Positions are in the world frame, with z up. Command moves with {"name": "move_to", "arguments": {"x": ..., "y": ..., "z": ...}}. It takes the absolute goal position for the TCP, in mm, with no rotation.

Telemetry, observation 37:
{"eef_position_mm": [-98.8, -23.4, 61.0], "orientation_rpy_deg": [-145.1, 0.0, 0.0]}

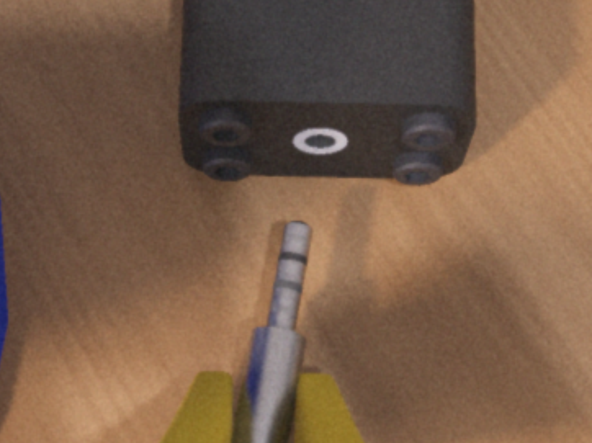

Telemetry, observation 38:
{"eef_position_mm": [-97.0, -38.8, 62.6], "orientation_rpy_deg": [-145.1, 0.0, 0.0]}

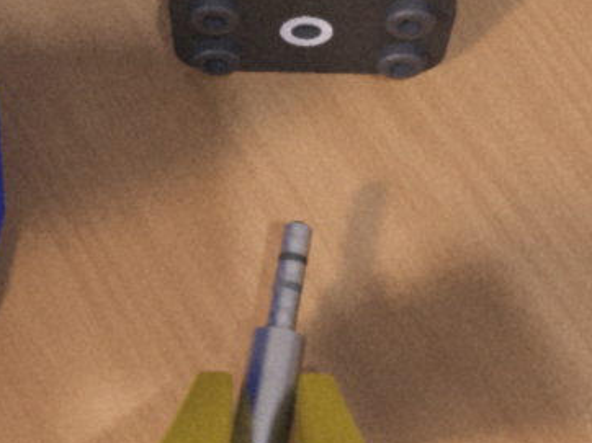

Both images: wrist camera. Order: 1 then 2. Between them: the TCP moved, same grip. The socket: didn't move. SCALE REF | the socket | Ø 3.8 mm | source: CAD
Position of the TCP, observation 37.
[-98.8, -23.4, 61.0]
